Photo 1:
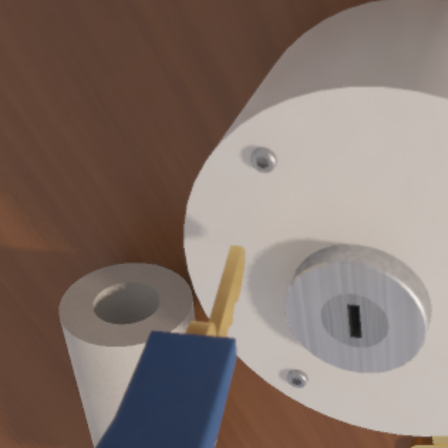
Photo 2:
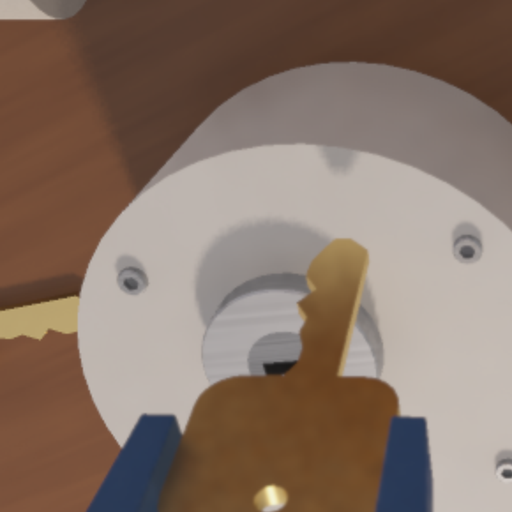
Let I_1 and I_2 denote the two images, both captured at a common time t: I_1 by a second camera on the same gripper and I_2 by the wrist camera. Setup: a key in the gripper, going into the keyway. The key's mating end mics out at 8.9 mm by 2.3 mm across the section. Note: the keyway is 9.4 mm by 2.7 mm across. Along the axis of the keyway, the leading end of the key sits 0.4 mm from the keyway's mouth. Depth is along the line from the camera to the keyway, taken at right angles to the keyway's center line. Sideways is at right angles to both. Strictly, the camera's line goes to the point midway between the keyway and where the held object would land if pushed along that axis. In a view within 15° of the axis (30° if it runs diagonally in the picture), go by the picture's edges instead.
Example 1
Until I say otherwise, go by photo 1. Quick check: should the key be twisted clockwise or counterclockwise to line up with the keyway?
counterclockwise
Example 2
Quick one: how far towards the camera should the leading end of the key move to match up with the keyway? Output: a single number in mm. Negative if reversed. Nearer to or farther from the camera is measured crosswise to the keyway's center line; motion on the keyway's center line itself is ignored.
-4.3
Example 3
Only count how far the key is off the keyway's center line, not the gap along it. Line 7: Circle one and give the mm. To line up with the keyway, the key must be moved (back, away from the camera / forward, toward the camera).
Back, away from the camera, 4.3 mm
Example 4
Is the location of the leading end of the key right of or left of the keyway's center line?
left
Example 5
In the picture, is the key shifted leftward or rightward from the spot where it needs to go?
It's shifted leftward.
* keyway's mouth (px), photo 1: (354, 321)
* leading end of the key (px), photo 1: (239, 254)
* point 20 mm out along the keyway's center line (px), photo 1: (331, 387)
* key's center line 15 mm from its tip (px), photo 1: (226, 301)
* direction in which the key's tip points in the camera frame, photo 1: [0.00, -0.66, 0.75]
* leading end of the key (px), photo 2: (344, 244)
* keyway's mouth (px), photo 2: (289, 367)
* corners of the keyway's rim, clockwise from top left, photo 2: (262, 363), (313, 358), (317, 371), (266, 375)
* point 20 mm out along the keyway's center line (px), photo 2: (259, 435)
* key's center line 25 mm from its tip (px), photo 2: (316, 345)
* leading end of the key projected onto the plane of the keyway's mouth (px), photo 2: (344, 243)
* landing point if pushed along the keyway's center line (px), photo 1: (240, 253)
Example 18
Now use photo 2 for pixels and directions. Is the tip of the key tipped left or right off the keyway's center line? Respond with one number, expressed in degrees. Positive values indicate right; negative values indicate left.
-5.1
